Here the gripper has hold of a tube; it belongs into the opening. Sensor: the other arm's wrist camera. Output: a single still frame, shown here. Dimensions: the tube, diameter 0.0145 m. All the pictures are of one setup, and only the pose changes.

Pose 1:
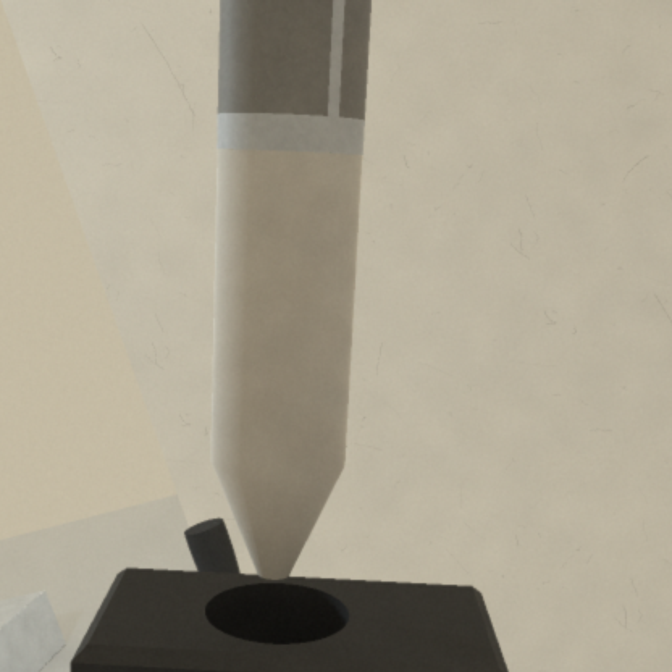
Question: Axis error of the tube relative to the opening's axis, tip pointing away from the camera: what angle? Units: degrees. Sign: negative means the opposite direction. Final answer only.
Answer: 0.0
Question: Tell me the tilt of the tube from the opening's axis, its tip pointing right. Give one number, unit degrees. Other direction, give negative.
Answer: 0.0
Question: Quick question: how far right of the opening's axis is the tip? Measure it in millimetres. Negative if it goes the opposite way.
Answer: -0.6
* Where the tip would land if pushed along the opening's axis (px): (272, 596)
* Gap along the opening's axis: 2.8 mm

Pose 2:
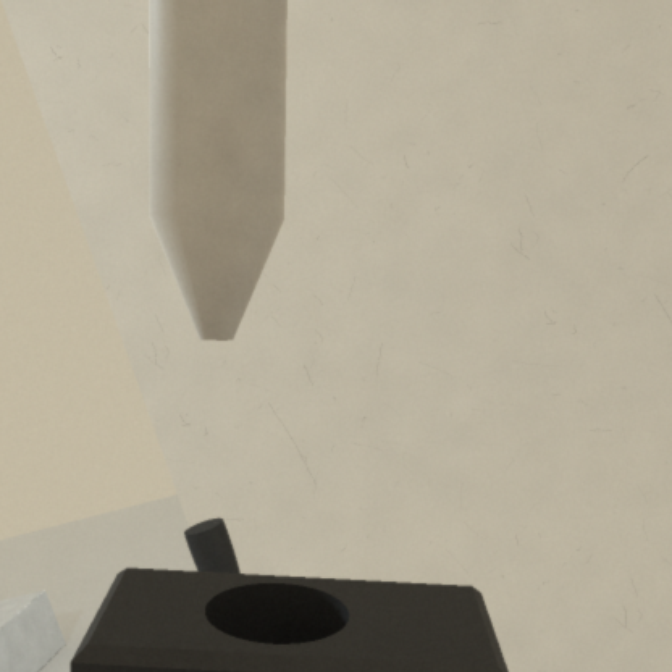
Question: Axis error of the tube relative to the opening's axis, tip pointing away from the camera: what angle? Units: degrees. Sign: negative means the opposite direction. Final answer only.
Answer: -7.7
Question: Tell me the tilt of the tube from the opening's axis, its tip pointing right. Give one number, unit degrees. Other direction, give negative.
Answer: 1.2
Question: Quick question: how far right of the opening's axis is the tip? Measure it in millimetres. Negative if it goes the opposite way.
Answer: -7.5
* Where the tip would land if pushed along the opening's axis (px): (211, 576)
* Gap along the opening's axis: 27.8 mm
